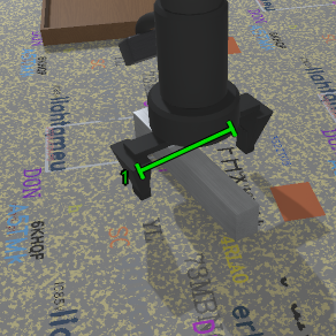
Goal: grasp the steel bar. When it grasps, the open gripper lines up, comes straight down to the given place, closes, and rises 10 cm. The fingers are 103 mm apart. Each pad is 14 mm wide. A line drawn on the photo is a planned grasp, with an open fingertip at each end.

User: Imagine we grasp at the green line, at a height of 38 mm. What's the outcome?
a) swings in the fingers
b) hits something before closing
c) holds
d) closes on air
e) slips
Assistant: d
